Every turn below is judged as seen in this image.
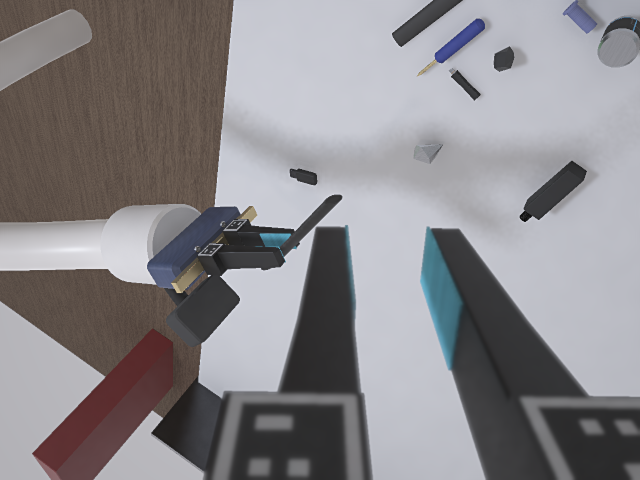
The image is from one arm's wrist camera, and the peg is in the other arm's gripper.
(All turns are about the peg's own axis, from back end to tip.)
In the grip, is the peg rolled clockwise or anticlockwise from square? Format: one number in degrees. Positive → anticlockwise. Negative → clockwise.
-20
